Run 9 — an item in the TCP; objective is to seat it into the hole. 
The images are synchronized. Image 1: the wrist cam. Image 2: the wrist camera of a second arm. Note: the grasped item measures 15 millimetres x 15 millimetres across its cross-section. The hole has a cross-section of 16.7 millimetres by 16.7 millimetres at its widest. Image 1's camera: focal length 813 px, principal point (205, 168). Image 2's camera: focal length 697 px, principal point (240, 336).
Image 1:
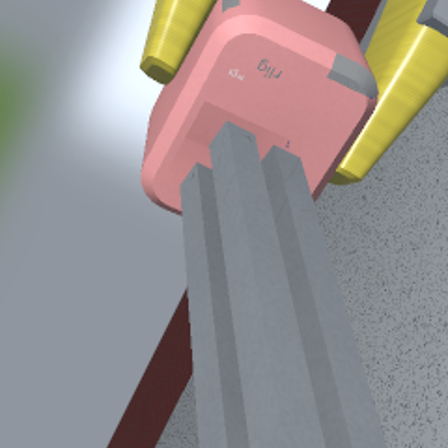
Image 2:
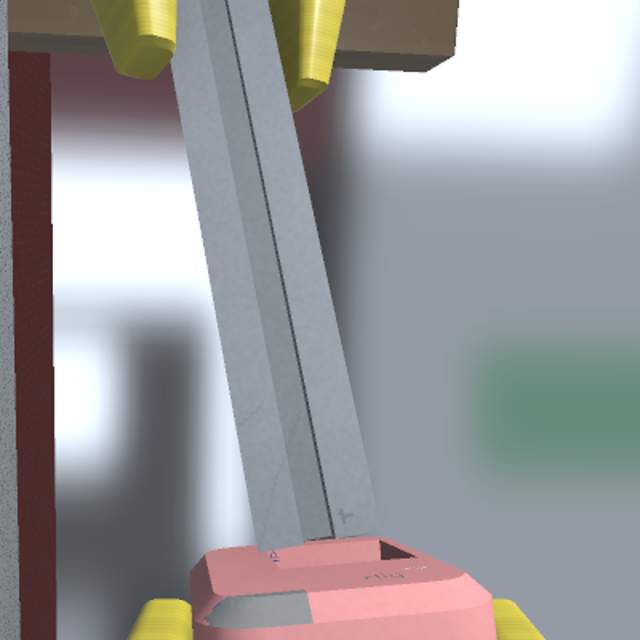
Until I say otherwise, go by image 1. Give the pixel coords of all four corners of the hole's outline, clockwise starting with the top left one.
(204, 100), (292, 140), (246, 215), (162, 179)

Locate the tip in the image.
(239, 171)

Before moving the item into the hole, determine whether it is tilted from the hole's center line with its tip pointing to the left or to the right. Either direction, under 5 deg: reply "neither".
neither

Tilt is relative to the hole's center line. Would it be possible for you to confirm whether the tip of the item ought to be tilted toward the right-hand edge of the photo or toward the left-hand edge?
It ought to be tilted toward the right-hand edge.

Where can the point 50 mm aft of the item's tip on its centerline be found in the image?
(282, 404)

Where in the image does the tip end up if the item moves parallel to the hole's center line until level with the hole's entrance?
(239, 165)

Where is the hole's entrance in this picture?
(226, 160)

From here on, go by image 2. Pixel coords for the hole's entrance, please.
(334, 552)

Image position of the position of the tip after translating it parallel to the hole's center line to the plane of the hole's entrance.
(316, 554)

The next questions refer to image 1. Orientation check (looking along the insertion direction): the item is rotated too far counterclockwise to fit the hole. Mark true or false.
False

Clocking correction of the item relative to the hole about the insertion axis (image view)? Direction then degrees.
CCW 6 deg

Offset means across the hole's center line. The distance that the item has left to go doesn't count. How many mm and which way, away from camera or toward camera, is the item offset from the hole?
1.2 mm away from the camera.

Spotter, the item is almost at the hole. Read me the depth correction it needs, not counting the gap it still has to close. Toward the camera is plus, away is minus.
+1.2 mm

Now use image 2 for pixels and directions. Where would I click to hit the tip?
(314, 536)

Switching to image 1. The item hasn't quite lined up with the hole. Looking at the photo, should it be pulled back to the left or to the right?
It should be pulled back to the left.

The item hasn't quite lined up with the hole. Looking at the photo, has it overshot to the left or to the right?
It has overshot to the right.

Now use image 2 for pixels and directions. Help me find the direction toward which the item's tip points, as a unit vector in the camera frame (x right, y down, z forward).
[0.18, 0.96, -0.20]

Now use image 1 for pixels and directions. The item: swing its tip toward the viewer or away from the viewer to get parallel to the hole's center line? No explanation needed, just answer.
Away

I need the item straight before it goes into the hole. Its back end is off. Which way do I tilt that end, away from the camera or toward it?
Toward the camera.

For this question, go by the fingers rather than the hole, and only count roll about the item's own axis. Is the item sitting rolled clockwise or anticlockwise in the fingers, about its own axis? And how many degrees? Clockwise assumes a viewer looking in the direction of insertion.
Clockwise, 32 deg

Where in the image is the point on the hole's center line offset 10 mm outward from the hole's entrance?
(227, 188)

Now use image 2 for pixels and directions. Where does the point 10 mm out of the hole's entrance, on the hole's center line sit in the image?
(327, 474)

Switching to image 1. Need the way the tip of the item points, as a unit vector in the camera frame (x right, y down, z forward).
[-0.07, -0.56, 0.83]
